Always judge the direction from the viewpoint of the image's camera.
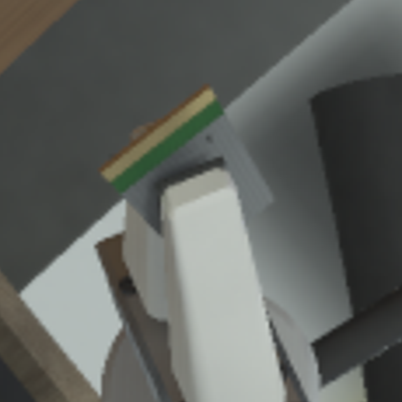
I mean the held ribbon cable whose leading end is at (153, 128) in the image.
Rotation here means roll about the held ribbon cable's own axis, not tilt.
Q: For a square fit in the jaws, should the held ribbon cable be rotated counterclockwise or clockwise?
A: Clockwise
